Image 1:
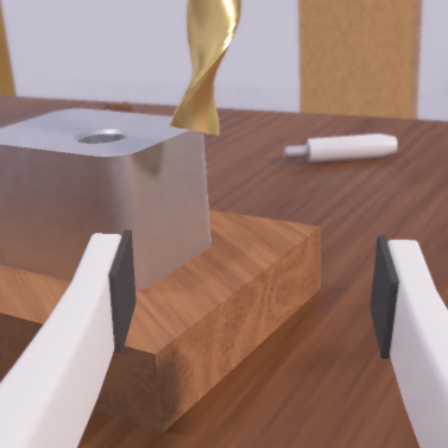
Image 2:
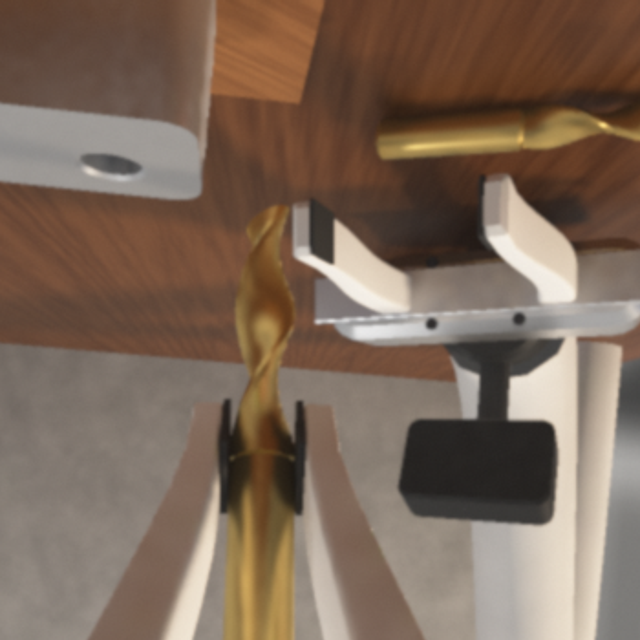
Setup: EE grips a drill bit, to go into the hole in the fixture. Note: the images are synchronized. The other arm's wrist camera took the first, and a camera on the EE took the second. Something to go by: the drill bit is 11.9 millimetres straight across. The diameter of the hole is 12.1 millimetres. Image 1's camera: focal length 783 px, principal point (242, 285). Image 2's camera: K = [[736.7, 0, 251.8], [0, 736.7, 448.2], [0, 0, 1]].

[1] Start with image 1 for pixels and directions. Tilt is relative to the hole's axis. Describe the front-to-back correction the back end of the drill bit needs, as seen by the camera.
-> Leaning toward the camera

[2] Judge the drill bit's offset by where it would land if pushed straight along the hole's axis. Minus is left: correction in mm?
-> -21.6 mm

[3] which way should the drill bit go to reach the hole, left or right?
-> left

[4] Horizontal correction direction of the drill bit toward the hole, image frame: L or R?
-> L

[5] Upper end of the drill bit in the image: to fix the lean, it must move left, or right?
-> left

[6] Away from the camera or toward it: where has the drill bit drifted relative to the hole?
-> Toward it

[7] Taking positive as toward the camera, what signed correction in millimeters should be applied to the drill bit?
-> -24.0 mm
